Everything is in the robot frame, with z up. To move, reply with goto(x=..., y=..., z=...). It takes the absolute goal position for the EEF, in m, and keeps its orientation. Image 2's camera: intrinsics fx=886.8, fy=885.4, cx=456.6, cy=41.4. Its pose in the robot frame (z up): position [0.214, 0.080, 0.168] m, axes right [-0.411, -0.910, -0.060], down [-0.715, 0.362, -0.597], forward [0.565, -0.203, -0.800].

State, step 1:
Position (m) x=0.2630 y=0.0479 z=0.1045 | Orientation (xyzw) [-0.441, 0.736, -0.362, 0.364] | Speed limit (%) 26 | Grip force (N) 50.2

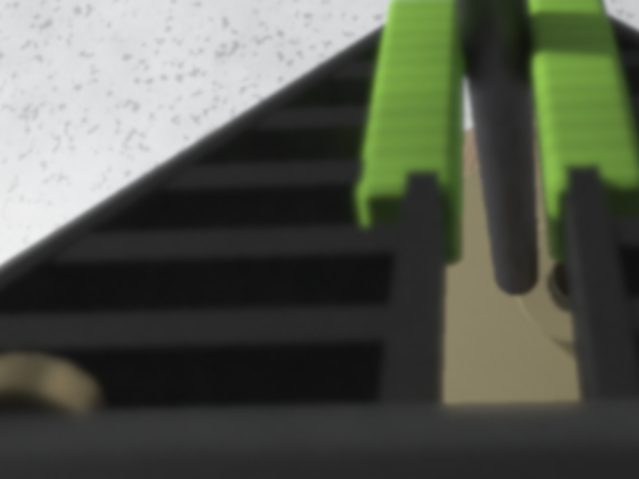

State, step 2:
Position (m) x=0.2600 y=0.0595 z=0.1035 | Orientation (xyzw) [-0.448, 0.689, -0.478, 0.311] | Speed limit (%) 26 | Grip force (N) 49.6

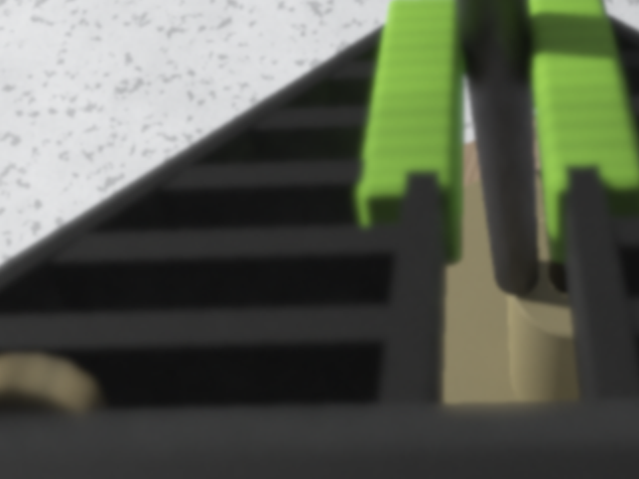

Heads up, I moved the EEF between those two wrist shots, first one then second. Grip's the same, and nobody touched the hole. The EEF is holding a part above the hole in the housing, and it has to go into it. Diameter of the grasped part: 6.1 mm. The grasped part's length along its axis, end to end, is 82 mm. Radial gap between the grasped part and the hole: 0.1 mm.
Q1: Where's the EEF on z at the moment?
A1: 0.1035

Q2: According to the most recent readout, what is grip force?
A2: 49.6 N

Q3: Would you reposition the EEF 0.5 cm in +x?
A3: goto(x=0.2650, y=0.0595, z=0.1035)
